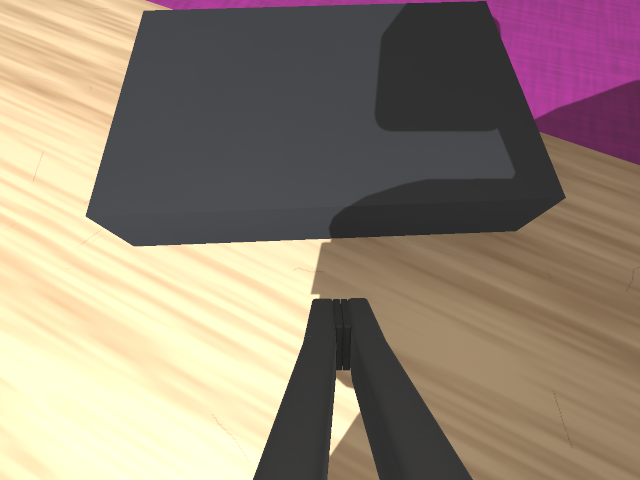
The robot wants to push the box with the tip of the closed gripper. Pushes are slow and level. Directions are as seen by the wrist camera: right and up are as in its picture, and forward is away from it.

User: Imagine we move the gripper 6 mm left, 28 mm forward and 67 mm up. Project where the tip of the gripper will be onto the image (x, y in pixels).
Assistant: (320, 142)

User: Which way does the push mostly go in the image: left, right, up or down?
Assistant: up

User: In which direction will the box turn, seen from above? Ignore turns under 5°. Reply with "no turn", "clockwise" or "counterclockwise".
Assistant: no turn

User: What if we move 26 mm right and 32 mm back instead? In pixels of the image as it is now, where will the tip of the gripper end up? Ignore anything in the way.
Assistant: (462, 356)

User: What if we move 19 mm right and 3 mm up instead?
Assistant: (397, 311)
